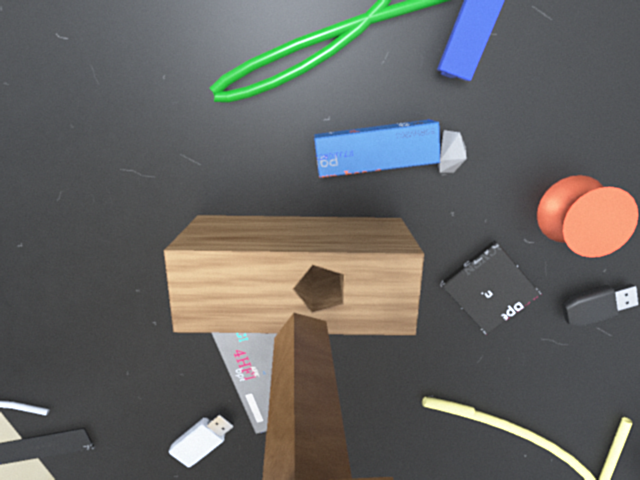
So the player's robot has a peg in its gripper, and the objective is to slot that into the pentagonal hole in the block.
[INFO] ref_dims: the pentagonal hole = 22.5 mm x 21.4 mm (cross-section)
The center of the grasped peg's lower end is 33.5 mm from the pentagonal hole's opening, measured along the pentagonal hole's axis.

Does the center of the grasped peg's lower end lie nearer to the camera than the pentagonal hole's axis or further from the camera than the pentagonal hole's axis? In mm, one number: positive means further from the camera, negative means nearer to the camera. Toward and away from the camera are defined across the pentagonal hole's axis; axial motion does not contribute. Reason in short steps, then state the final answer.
Tip at [303, 335], pentagonal hole at [320, 289]
Gap along the axis ≈ 33.5 mm
Pushed straight in, it lands at [305, 293]
Its miss has a component of 3.9 px further from the camera
Scale that way ≈ 2.12 px/mm
Offset = 3.9 / 2.12 = 1.8 mm
So: +1.8
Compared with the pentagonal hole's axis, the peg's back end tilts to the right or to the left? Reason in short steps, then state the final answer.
Tip at [303, 335]
50 mm back along its center line: [307, 441]
If it were straight, that would be at [295, 449]
The difference has a component of 11.9 px to the right
At about 4.16 px/mm, that's 11.9 / 4.16 = 2.9 mm
Its back end leans asin(2.9 / 50) = 3° that way, so its tip points to the left
So: right
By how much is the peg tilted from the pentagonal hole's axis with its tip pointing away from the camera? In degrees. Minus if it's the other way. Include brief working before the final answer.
If it were straight, the peg would be seen about 32° from end-on
It's seen about 29° from end-on
Its back end leans 32 - 29 = 3° nearer to the camera, so its tip points further from the camera
So: +3
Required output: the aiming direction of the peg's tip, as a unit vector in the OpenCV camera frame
[-0.06, -0.29, 0.95]
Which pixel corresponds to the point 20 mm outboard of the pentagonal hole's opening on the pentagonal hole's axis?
[321, 312]
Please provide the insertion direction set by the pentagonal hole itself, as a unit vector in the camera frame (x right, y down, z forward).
[0.00, -0.34, 0.94]
